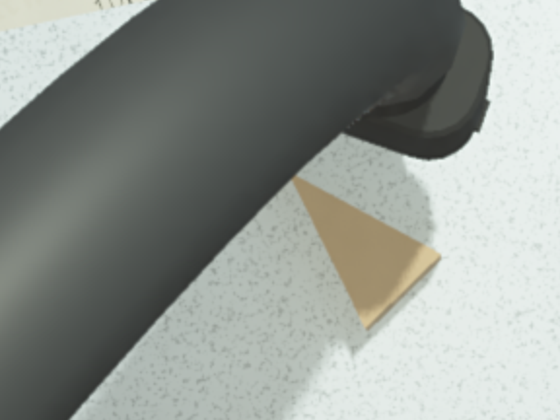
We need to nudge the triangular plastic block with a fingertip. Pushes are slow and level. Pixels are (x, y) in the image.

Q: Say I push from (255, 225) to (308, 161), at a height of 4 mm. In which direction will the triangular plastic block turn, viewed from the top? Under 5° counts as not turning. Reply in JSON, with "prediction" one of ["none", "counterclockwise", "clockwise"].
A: {"prediction": "clockwise"}
